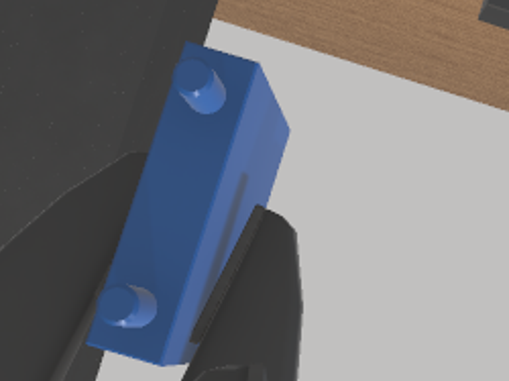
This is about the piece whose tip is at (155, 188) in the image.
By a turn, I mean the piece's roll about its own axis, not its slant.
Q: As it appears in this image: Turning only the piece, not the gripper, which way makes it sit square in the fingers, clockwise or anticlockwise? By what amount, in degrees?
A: Clockwise, 9 degrees

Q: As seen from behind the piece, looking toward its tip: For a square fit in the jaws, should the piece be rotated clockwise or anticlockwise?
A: Anticlockwise

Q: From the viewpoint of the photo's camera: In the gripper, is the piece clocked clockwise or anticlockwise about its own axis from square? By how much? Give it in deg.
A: Anticlockwise, 9 degrees

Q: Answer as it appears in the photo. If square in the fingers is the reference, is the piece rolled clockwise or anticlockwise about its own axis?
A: Anticlockwise
